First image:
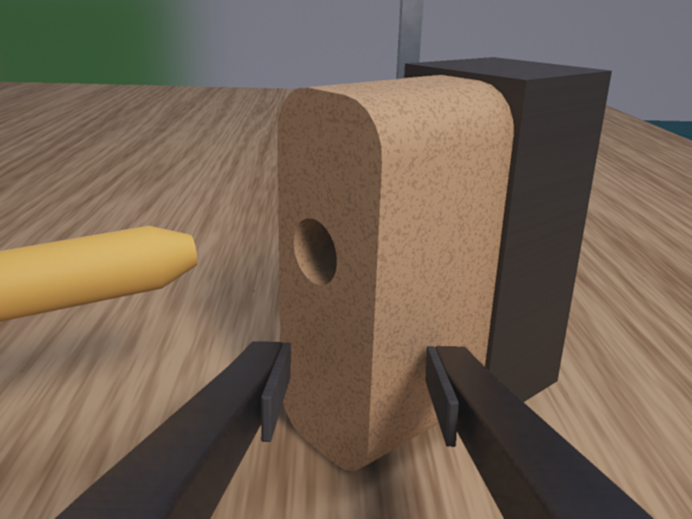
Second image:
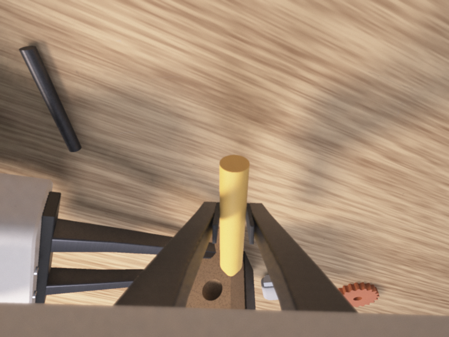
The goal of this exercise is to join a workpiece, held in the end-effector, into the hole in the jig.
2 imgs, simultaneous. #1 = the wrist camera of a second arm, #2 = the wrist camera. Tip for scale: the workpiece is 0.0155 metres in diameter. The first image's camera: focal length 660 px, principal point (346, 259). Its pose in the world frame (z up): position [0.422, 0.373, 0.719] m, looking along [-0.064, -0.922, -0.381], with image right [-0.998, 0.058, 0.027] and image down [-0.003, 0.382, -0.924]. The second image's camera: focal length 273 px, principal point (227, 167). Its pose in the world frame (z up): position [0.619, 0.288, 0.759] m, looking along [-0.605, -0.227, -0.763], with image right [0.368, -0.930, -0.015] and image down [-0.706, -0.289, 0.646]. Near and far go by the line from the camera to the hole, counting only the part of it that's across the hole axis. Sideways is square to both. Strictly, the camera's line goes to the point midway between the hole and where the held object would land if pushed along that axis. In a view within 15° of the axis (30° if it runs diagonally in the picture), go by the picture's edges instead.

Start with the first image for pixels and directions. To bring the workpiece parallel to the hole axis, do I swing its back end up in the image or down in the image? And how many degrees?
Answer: Down, 4 deg
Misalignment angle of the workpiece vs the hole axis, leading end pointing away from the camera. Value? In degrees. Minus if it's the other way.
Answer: -17
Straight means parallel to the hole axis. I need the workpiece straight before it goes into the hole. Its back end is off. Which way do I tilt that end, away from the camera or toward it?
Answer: Toward the camera.
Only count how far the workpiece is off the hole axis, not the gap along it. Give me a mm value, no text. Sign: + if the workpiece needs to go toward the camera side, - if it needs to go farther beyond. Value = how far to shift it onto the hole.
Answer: 19.6
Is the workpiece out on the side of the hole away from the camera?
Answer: Yes
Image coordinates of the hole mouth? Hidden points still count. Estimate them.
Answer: (314, 252)
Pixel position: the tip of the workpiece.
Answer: (193, 250)
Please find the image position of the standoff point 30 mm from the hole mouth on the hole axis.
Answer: (205, 283)
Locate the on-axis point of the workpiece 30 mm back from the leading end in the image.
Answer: (63, 274)
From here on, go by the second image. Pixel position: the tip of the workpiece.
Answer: (230, 271)
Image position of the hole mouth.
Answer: (212, 289)
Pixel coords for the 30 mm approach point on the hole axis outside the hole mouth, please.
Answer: (198, 270)
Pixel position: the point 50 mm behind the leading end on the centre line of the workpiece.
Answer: (232, 224)
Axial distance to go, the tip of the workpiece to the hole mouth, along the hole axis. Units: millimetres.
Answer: 21.2 mm
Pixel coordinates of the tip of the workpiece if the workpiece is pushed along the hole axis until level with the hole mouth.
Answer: (238, 285)
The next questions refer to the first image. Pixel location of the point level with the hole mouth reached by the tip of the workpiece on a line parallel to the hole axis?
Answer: (264, 232)
